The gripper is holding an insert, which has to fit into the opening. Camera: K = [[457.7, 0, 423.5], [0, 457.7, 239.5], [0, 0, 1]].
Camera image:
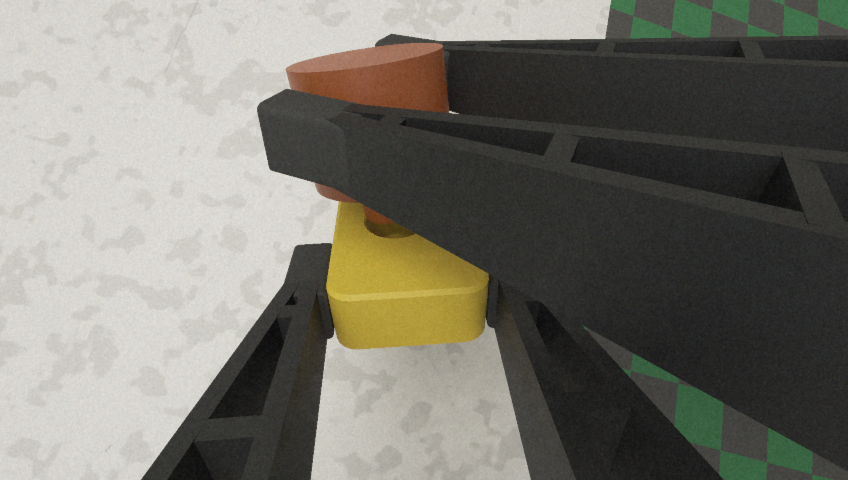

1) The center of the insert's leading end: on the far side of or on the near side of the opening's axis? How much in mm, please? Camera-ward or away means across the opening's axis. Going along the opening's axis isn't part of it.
far side, 1.4 mm
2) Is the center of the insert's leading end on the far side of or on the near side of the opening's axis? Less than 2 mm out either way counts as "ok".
ok
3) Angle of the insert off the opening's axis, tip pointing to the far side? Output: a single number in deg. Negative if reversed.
-9
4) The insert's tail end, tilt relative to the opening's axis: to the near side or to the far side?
far side
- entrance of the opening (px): (396, 218)
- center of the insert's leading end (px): (391, 211)
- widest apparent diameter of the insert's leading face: 51 px
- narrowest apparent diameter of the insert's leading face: 21 px
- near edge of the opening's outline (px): (397, 237)
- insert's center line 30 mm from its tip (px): (370, 88)
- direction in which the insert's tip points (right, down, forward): [0.12, 0.87, 0.48]
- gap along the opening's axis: 1.3 mm
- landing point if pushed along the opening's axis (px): (392, 215)
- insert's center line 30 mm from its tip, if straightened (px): (382, 93)
